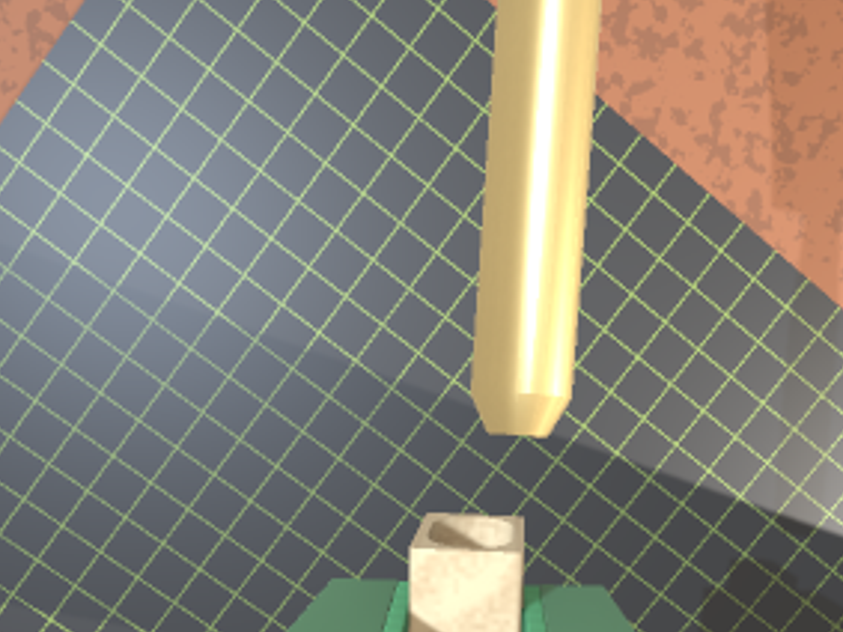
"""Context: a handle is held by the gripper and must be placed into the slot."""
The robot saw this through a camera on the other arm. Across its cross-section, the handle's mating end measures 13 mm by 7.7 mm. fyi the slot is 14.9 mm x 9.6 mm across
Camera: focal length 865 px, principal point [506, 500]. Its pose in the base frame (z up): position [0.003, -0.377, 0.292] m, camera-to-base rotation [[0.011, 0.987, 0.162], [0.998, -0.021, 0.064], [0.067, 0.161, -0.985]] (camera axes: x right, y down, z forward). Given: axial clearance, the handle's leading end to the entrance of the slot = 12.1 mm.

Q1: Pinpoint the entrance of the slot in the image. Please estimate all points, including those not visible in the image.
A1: [471, 531]
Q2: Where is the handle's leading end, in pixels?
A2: [516, 434]
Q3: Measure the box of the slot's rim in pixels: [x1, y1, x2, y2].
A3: [426, 516, 514, 547]
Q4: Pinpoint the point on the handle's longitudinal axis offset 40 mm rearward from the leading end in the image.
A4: [545, 34]
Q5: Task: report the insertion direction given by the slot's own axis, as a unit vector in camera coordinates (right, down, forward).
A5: [-0.04, 0.98, 0.20]
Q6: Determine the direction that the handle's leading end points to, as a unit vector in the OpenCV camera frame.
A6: [-0.07, 1.00, 0.07]
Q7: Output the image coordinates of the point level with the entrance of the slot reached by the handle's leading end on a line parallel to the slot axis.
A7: [511, 548]
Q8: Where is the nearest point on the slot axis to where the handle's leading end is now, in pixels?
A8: [475, 425]
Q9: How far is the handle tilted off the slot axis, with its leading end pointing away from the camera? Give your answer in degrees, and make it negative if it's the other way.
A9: -8
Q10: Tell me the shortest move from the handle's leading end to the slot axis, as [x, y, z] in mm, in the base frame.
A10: [-0.5, -4.1, -7.4]
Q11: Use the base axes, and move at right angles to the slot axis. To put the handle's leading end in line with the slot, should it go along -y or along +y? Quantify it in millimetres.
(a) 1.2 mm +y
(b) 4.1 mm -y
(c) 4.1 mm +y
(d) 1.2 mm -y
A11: b
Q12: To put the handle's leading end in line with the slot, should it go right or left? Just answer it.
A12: Left
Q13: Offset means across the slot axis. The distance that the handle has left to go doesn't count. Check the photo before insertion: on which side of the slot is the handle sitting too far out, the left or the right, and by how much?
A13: The right, 4.5 mm
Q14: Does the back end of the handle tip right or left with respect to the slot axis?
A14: Right
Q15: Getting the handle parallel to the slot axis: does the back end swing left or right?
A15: Left
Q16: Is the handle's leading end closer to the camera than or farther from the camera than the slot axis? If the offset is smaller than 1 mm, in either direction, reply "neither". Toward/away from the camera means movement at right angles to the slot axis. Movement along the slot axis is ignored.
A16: Closer
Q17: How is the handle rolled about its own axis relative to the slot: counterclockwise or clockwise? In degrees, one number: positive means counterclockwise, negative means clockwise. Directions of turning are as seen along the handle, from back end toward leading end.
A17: 31
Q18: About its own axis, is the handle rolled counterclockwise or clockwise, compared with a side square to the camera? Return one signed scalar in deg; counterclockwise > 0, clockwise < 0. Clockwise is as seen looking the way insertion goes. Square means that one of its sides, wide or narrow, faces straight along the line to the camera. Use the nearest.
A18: 31
